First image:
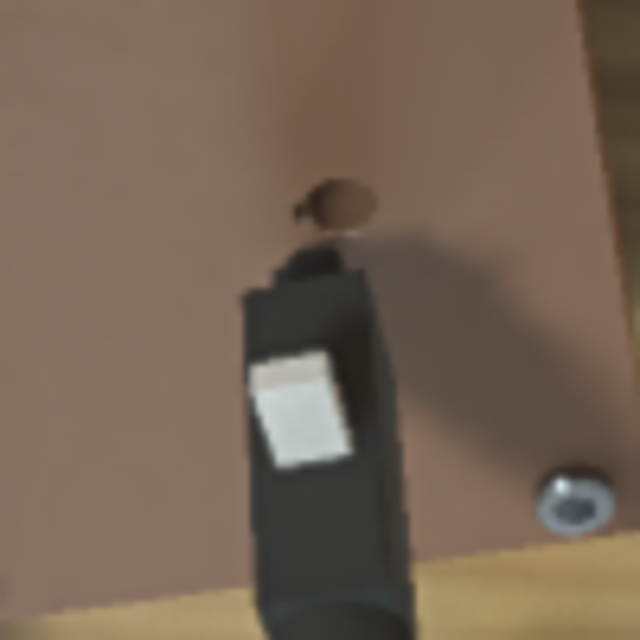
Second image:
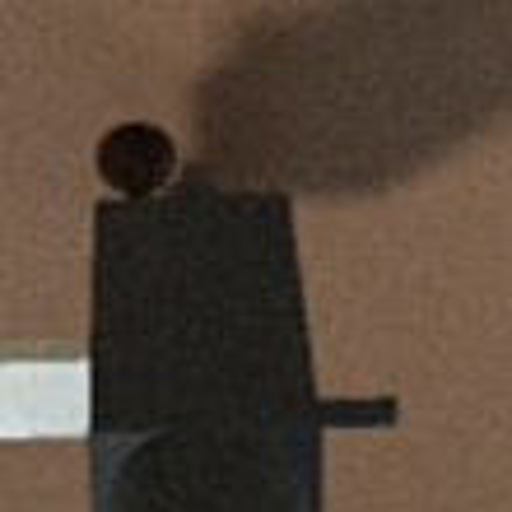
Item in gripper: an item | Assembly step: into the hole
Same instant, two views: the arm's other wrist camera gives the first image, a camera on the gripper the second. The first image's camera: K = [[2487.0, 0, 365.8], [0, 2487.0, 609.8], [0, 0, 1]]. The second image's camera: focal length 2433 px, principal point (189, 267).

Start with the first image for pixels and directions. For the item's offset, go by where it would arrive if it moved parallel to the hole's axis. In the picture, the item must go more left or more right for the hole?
More right

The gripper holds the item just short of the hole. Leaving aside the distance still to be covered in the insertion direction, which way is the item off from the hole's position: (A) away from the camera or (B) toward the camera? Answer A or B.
A

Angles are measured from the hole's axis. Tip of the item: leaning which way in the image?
Left

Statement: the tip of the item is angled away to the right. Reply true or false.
false
